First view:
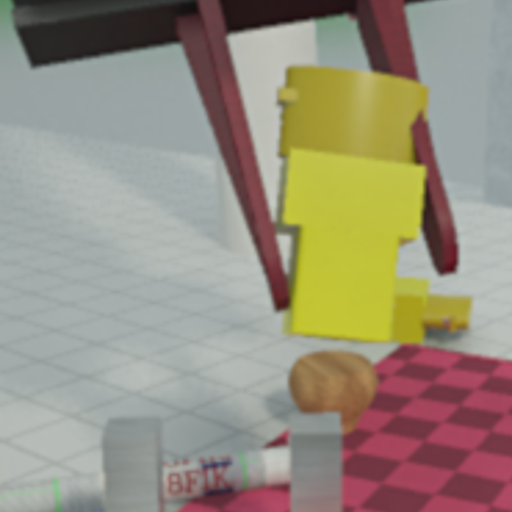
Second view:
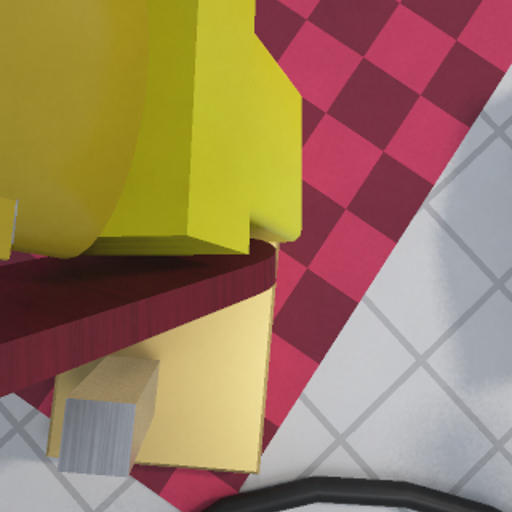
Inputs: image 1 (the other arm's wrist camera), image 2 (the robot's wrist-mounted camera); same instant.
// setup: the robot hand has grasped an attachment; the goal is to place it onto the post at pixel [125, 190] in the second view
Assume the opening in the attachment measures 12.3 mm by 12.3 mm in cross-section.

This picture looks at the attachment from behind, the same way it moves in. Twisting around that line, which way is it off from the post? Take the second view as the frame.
Counterclockwise.
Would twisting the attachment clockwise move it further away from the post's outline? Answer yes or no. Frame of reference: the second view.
No
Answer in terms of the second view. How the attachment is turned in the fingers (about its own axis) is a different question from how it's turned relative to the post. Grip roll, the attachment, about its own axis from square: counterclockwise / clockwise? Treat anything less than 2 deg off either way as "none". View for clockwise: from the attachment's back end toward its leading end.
counterclockwise
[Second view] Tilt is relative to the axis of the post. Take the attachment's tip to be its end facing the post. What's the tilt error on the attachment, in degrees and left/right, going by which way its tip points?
19° right
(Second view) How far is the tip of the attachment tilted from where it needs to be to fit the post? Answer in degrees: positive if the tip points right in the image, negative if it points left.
+19°
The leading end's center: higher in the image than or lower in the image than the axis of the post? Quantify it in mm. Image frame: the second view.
higher, 2 mm
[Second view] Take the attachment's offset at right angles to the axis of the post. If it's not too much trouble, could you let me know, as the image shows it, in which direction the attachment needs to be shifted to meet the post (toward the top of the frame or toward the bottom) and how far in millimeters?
Toward the bottom of the frame, 2 mm
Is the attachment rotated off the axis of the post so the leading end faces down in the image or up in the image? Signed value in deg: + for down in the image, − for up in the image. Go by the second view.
8
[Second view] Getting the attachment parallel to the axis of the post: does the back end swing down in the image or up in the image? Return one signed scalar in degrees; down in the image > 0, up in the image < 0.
8
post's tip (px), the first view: (315, 422)
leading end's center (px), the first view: (334, 338)
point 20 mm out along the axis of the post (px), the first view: (315, 338)
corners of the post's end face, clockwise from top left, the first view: (289, 413), (339, 412), (341, 432), (289, 433)
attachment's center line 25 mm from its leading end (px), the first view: (345, 217)
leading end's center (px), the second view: (228, 167)
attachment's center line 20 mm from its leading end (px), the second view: (163, 125)
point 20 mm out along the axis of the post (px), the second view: (102, 182)
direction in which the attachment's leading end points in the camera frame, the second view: [0.30, 0.25, 0.92]
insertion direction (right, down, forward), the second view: [-0.03, 0.12, 0.99]
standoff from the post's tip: 26 mm
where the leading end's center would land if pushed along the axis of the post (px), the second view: (229, 180)
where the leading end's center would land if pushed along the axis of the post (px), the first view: (333, 455)
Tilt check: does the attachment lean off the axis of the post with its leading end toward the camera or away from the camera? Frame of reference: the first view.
toward
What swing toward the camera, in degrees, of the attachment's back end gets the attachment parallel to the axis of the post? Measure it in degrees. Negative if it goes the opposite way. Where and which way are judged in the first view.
20
